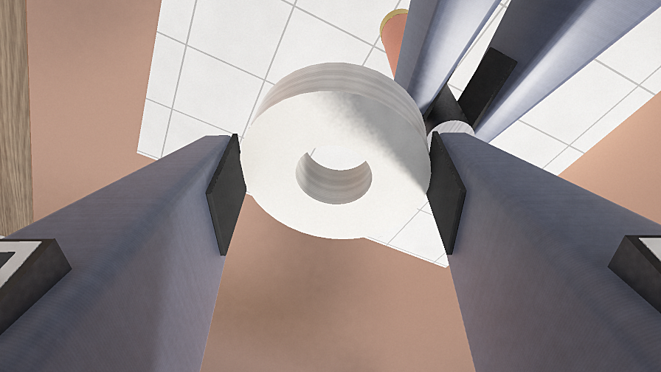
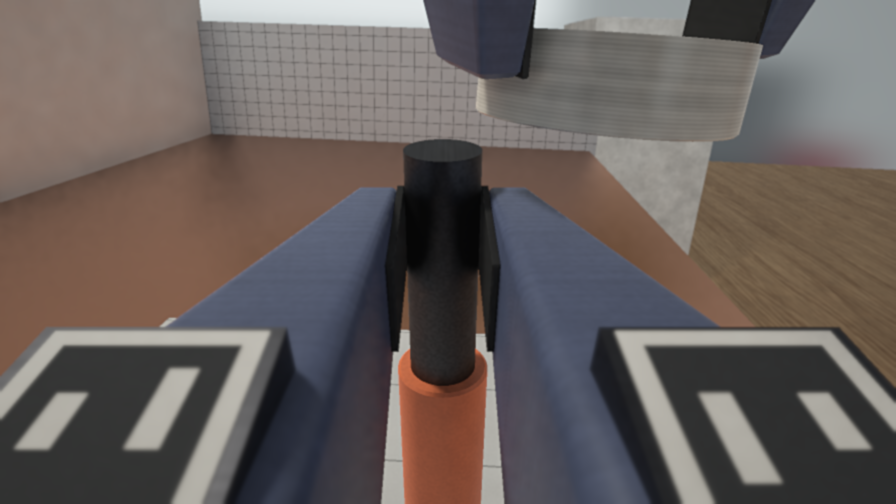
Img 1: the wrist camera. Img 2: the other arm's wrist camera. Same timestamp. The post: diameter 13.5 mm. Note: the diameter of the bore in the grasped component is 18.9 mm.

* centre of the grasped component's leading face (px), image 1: [338, 143]
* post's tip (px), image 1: [449, 141]
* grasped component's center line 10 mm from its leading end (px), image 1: [334, 166]
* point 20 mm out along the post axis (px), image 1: [470, 186]
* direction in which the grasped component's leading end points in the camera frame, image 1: [0.11, -0.66, 0.75]
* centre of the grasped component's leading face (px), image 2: [599, 118]
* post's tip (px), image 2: [442, 149]
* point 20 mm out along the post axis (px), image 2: [442, 21]
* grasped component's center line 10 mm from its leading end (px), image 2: [609, 61]
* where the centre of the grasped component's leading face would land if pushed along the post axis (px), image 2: [597, 133]
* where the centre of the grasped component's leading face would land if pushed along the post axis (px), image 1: [338, 137]

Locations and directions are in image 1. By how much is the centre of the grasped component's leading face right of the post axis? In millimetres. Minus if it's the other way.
-29.4

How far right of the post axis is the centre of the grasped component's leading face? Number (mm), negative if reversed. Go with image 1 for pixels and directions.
-29.4

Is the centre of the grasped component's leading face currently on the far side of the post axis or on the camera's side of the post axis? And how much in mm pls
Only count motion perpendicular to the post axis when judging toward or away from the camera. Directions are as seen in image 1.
camera's side, 10.3 mm

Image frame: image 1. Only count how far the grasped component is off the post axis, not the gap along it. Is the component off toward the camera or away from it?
toward

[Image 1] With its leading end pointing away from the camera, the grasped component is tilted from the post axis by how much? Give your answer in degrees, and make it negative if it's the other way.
-2

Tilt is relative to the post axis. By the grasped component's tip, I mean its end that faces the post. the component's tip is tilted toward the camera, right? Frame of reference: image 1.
yes

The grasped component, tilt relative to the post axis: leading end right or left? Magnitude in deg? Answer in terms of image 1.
right, 6°
